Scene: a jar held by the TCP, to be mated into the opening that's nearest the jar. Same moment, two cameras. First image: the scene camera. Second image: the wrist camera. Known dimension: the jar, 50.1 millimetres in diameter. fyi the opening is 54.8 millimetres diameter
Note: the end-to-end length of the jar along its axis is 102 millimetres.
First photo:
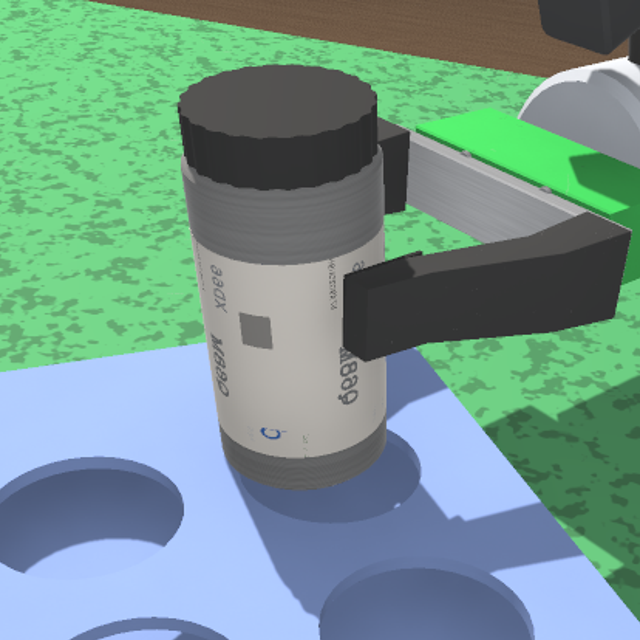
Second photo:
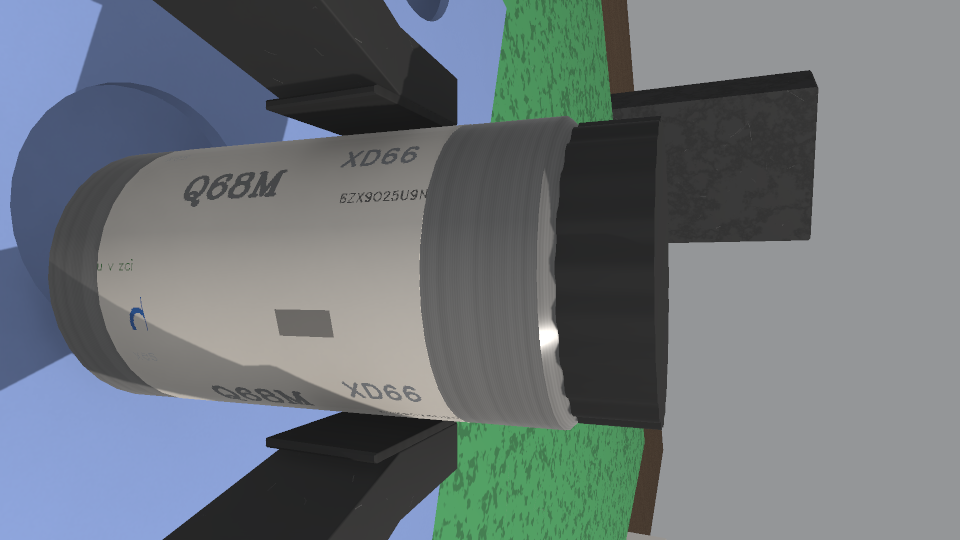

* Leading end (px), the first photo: (305, 441)
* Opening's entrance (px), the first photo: (330, 466)
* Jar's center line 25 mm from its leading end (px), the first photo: (299, 372)
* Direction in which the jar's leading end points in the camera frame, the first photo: [0.00, 0.72, 0.69]
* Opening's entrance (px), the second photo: (153, 215)
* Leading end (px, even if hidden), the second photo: (160, 274)
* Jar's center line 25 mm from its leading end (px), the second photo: (256, 274)
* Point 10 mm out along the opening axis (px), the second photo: (187, 213)
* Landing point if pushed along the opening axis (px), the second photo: (154, 274)
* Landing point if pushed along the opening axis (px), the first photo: (305, 447)
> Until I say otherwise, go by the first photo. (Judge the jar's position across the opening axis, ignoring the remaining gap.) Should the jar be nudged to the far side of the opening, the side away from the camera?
No
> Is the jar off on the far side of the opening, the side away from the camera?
Yes
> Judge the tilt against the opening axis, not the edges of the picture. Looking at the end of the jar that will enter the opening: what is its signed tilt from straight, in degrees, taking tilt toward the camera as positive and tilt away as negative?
-3°
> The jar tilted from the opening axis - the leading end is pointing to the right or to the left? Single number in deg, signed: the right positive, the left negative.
+3
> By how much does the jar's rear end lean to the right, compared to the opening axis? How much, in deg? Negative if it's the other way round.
-3
